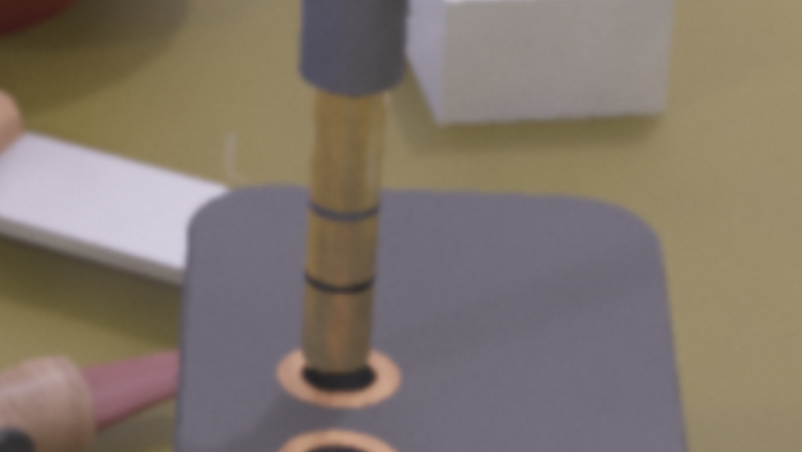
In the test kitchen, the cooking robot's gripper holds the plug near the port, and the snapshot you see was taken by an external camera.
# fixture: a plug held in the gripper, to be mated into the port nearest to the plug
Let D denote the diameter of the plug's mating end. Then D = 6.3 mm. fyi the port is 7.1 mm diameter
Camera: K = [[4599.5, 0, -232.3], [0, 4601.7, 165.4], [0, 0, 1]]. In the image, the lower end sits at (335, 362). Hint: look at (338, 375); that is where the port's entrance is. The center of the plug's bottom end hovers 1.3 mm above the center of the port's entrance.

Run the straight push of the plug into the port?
Yes. It's lined up and straight, so guide it straight in.

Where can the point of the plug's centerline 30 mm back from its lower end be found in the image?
(351, 71)

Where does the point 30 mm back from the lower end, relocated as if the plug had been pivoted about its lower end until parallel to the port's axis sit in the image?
(349, 70)

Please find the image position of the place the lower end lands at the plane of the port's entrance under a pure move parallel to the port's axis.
(334, 375)
